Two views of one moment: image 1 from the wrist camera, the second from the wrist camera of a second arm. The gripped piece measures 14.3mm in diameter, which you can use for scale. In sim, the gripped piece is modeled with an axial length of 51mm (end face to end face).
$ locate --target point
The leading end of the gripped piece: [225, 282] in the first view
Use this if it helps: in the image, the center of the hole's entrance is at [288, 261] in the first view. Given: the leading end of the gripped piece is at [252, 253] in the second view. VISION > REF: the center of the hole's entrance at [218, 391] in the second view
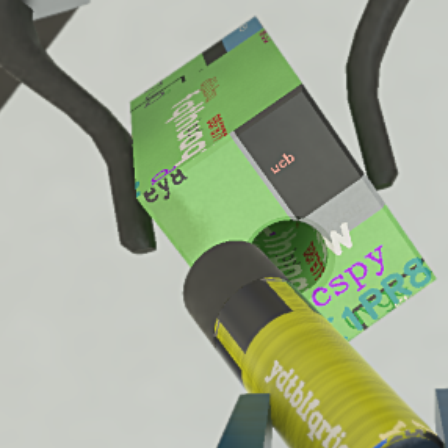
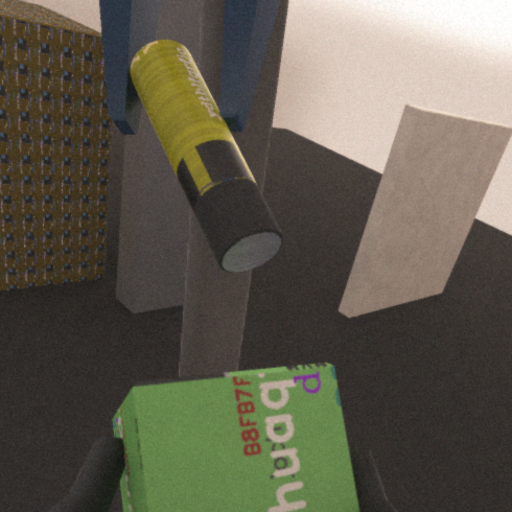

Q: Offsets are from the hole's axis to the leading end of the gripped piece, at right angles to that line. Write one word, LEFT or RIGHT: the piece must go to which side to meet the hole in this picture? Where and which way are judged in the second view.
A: LEFT

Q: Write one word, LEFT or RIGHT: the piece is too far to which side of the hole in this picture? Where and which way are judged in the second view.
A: RIGHT

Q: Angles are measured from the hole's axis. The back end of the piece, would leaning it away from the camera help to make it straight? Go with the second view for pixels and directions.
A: No

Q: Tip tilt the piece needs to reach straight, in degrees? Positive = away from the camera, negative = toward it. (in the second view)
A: +9°

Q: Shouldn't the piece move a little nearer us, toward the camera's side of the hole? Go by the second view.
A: No

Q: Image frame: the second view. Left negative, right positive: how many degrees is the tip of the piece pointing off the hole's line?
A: 15°
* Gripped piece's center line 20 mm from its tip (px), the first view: [282, 349]
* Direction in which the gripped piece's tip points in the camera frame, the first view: [-0.47, -0.25, 0.85]
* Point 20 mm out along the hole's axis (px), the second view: [205, 302]
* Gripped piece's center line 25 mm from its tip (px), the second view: [204, 156]
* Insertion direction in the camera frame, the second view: [0.17, 0.98, -0.12]
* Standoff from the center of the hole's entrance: 25.2 mm
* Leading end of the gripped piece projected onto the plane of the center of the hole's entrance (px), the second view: [271, 376]
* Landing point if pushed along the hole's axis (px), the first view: [210, 219]

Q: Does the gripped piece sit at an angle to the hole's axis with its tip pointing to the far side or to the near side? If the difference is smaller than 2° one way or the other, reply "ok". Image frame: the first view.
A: Near side
